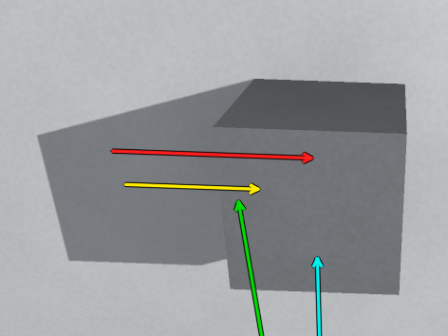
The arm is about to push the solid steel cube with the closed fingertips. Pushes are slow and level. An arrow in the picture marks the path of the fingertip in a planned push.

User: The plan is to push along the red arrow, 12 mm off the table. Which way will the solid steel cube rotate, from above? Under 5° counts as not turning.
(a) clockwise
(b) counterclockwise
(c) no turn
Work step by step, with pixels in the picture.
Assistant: The push goes from [112, 151] to [311, 158].
In the picture, it goes mostly right.
The center of mass is at [322, 180].
The push's line passes above the center of mass.
Pushing right, above the center of mass, turns it clockwise.
Answer: a
